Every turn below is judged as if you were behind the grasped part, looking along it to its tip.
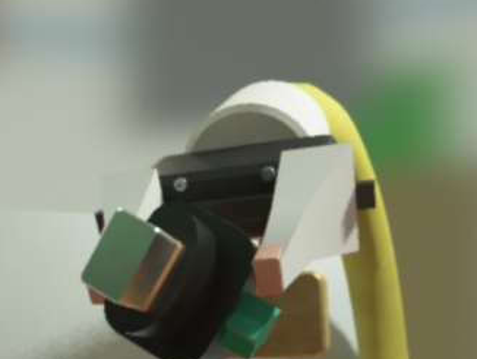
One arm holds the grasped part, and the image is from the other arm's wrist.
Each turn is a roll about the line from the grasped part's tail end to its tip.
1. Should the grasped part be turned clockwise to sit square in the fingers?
Yes
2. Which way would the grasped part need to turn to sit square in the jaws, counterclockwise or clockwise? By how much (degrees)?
Clockwise, 31.5 deg
